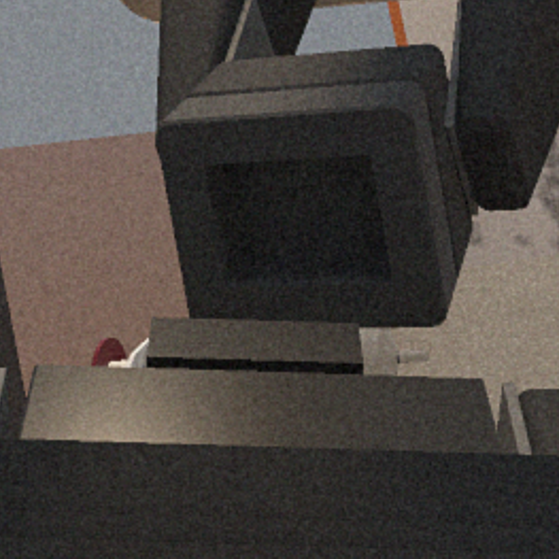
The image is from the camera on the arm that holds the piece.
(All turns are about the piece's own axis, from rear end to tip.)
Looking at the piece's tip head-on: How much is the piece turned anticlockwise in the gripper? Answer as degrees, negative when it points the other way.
+0.1
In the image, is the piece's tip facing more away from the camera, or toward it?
away
